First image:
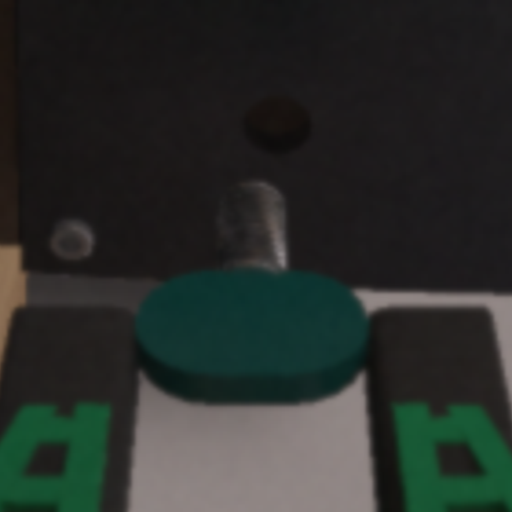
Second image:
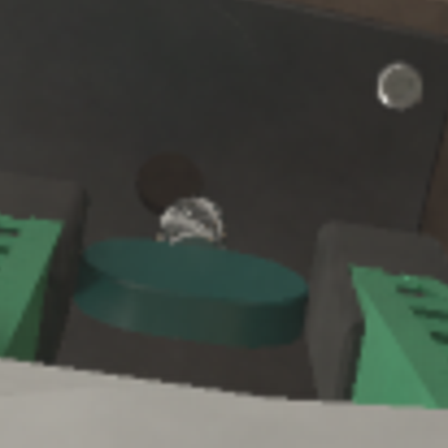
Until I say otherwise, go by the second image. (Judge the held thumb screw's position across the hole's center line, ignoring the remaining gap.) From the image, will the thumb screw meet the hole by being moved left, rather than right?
Yes
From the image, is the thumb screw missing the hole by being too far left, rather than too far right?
No
